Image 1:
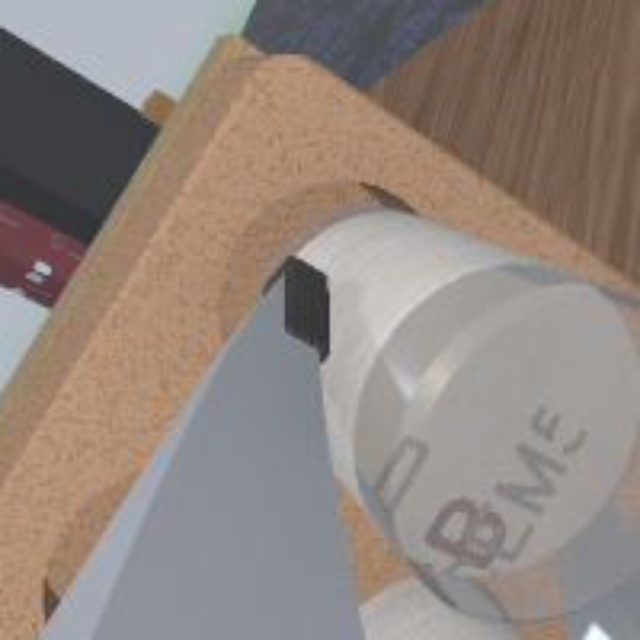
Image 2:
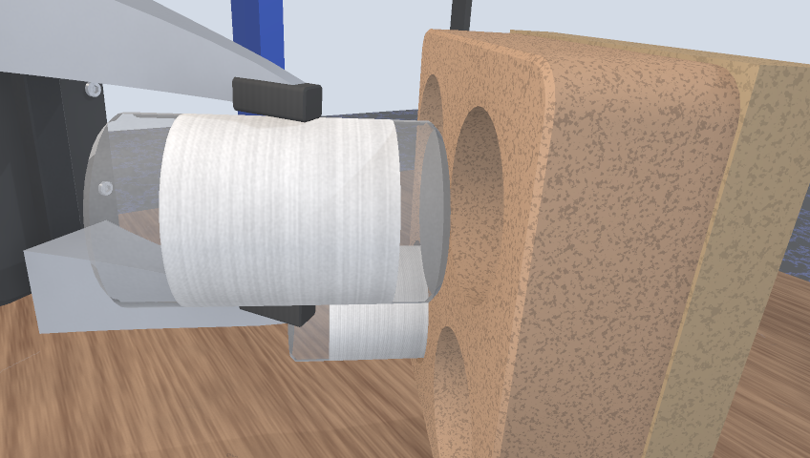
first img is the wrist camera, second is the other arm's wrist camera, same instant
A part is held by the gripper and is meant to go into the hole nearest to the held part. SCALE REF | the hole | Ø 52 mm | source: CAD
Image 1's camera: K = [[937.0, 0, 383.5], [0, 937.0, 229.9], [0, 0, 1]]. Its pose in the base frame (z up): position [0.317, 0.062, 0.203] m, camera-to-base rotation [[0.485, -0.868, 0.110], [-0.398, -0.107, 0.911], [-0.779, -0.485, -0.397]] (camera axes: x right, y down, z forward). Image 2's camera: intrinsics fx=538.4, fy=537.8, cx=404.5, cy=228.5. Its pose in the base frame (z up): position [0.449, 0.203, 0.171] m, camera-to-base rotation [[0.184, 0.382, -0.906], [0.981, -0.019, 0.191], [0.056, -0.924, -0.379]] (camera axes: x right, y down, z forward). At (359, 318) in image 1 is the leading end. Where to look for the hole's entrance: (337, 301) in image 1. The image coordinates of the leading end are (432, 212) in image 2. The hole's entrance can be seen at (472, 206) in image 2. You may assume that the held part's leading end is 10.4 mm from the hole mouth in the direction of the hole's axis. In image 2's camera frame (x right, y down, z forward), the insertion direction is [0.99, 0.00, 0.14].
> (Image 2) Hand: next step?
It's lined up and straight, so guide it straight in.
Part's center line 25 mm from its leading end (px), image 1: (407, 352)
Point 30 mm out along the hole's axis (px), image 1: (390, 337)
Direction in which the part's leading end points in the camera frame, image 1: [-0.37, -0.16, 0.92]
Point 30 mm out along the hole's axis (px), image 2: (358, 205)
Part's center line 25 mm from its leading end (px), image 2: (336, 211)
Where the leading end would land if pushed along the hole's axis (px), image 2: (471, 212)
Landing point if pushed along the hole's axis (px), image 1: (343, 306)
